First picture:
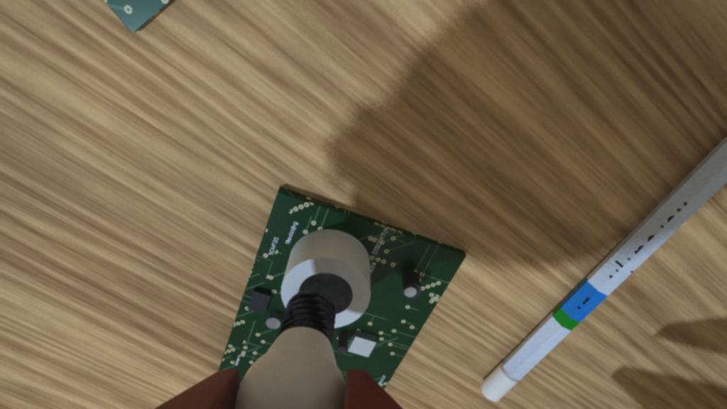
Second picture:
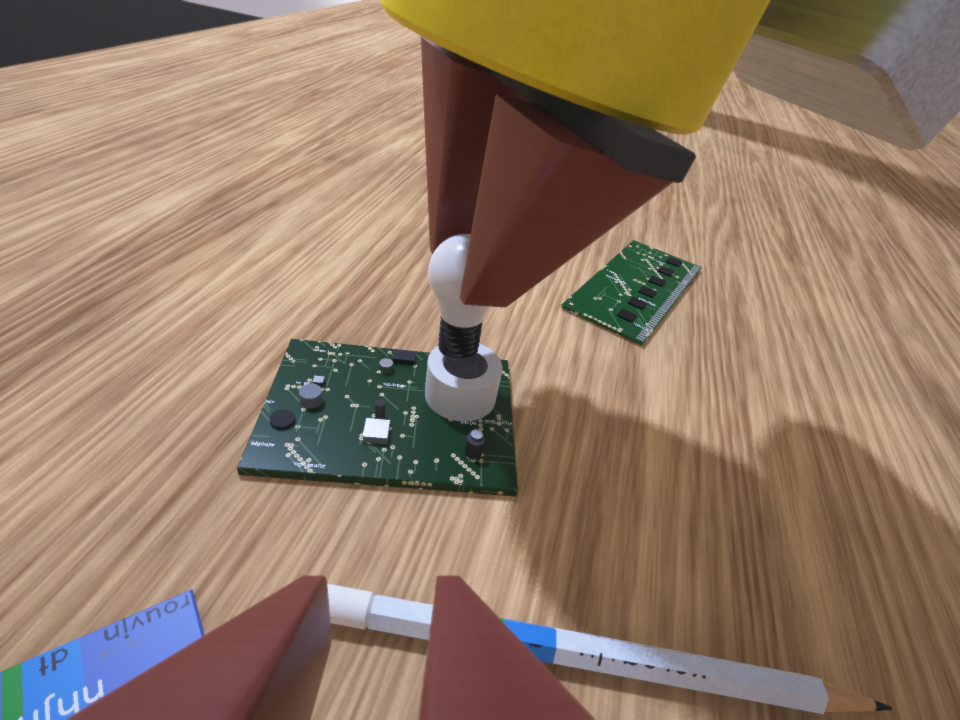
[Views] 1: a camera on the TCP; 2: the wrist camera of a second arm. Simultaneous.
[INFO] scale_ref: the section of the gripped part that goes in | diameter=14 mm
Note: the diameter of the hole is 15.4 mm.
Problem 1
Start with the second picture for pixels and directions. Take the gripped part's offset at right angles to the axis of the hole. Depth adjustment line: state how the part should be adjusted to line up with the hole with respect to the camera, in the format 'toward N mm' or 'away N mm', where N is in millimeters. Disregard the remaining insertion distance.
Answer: toward 2.5 mm

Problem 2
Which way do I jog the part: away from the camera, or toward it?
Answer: toward

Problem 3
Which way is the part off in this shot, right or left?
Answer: It's off to the left.

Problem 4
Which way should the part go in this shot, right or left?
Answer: It should go right.
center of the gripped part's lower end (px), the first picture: (311, 308)
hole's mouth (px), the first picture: (325, 294)
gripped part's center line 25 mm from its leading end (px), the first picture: (296, 386)
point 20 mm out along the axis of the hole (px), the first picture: (318, 349)
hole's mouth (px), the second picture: (465, 363)
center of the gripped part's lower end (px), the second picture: (458, 348)
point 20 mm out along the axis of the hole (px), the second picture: (473, 316)
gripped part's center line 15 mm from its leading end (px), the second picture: (462, 312)
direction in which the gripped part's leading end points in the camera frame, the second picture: [-0.11, 0.77, 0.63]
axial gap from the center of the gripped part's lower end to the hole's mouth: 3.9 mm
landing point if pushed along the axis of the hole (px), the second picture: (456, 357)
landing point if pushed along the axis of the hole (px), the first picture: (313, 299)

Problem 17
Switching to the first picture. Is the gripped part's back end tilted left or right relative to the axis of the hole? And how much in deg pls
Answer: left, 1 deg

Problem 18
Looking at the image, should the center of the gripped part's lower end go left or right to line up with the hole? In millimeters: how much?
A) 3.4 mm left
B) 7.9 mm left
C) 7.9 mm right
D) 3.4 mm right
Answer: D

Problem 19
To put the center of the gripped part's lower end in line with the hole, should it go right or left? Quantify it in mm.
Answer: right, 3.4 mm

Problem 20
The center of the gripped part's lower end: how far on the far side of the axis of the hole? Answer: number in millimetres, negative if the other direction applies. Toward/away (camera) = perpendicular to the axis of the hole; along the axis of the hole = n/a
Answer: 2.3
